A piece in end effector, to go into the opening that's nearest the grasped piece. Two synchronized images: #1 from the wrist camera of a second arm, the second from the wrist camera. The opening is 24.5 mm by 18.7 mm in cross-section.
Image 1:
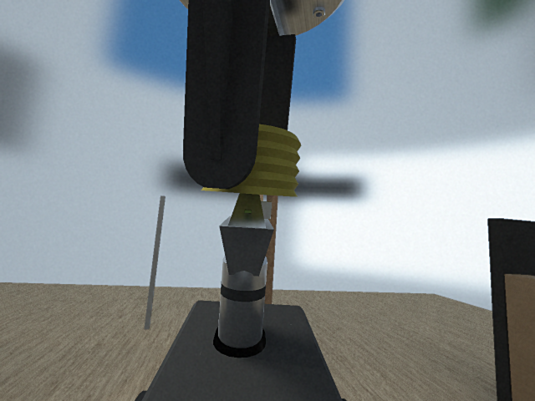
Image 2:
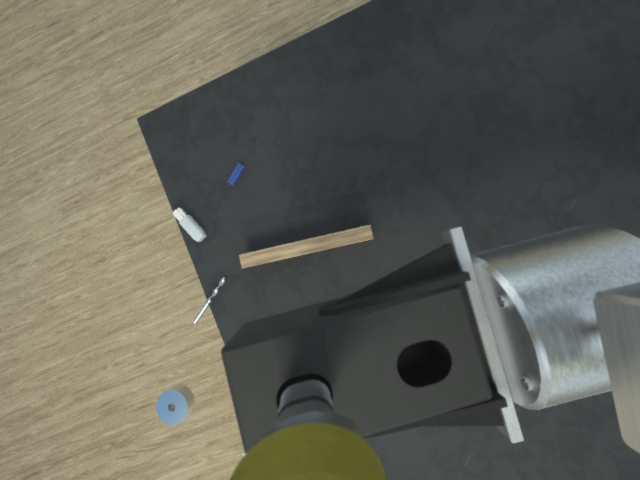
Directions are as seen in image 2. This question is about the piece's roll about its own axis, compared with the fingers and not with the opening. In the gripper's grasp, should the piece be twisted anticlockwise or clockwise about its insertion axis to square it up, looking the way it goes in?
Clockwise

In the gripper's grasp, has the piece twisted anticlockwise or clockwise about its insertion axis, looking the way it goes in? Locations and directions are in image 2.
Anticlockwise
